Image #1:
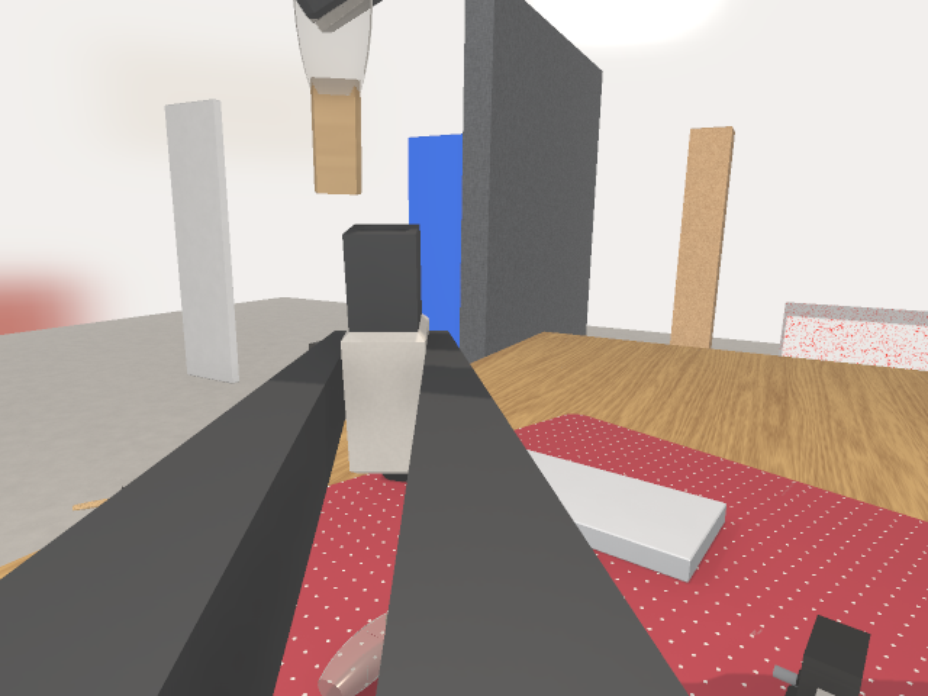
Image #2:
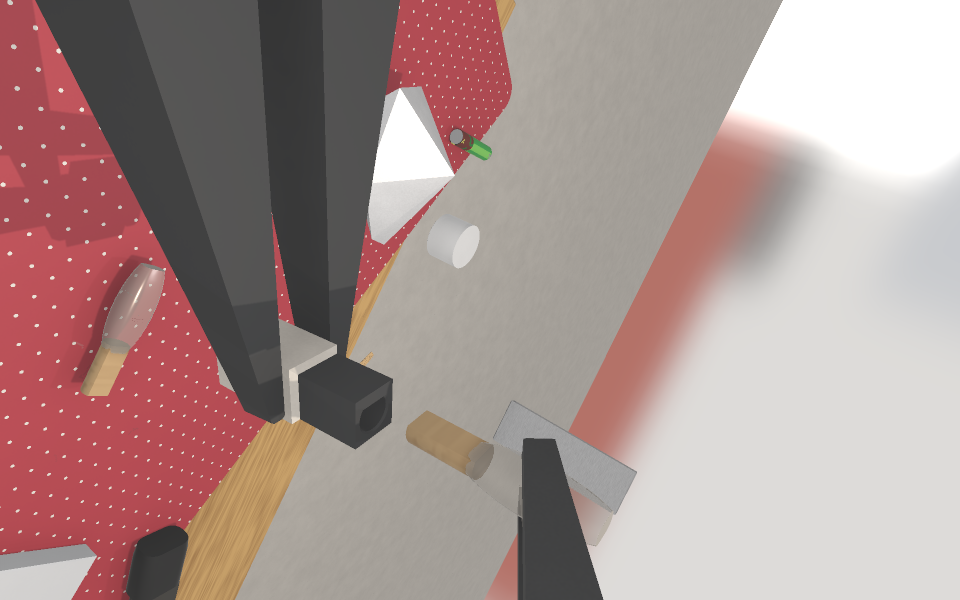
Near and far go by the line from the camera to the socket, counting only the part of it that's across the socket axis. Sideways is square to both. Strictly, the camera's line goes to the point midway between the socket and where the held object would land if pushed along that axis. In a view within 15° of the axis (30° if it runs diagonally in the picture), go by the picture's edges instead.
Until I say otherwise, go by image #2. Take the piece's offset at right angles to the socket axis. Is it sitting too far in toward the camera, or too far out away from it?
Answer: Too far out away from it

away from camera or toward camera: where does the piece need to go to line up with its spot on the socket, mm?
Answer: toward camera, 11.9 mm

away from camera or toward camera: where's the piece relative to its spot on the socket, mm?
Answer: away from camera, 11.9 mm

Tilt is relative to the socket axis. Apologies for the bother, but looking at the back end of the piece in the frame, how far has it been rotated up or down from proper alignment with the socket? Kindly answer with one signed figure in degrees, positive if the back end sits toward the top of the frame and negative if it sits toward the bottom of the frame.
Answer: -2.2°
